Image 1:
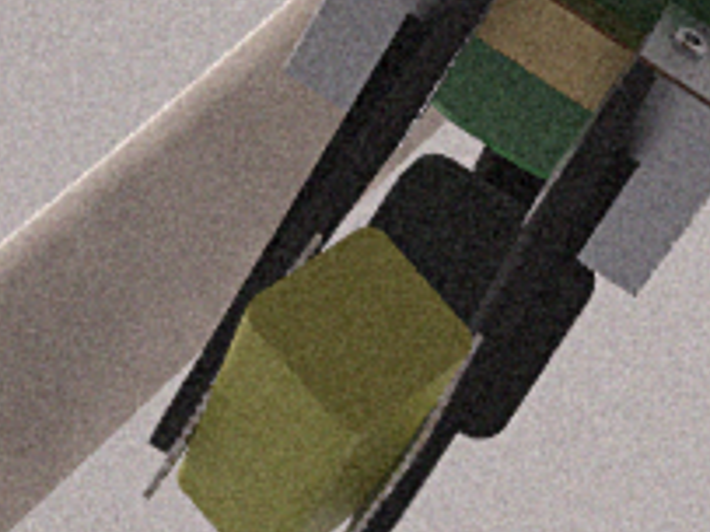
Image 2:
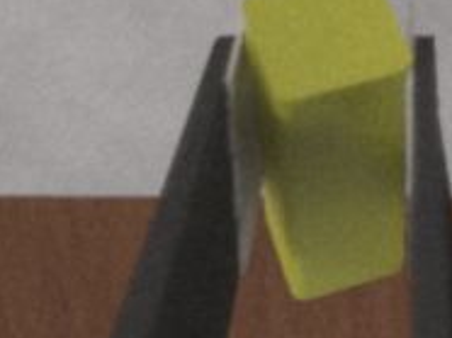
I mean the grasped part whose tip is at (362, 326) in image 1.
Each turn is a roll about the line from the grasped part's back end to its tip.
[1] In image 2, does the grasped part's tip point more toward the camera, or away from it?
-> away

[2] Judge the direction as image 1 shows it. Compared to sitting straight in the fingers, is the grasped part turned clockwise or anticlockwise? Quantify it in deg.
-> clockwise, 20°

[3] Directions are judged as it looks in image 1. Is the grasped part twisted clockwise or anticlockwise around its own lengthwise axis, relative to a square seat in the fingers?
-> clockwise
